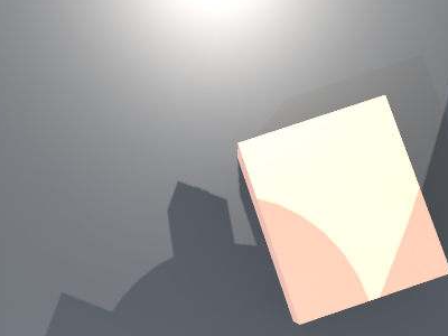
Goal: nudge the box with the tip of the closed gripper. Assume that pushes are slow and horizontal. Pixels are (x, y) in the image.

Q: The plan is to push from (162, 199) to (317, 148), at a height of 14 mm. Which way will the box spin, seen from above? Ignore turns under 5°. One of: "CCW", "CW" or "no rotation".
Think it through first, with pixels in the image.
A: In the image, it goes mostly right.
The center of mass is at (337, 211).
The push's line passes above the center of mass.
Pushing right, above the center of mass, turns it clockwise.
Answer: CW
